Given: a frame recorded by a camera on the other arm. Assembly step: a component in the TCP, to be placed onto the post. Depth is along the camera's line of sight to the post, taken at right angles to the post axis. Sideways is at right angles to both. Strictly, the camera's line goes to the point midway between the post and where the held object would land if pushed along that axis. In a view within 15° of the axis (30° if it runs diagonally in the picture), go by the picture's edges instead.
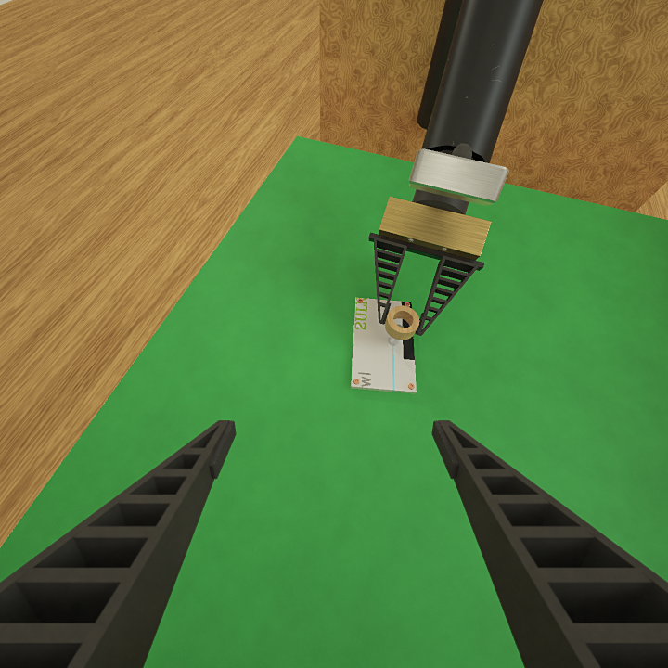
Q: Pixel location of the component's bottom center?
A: (400, 326)
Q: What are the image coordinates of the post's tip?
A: (398, 328)
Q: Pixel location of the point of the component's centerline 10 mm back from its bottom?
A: (402, 321)
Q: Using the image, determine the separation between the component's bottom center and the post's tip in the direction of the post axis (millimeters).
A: 0.3 mm
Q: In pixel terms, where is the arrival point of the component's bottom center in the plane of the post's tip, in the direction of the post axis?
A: (400, 326)
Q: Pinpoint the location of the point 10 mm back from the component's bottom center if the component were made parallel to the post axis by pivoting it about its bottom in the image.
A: (402, 321)
